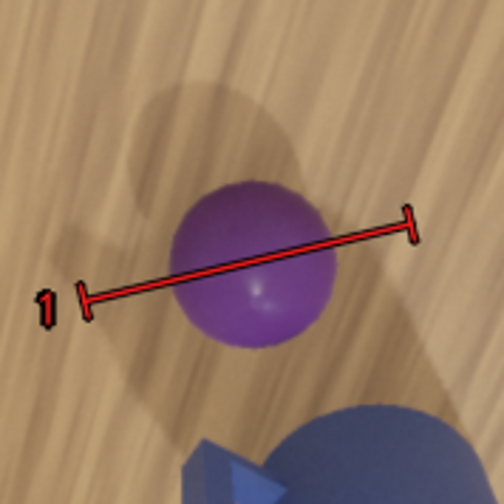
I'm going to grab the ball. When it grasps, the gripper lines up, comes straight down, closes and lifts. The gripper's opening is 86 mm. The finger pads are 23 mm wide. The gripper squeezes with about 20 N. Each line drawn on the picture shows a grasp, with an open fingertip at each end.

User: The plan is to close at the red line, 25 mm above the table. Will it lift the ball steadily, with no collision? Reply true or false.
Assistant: true
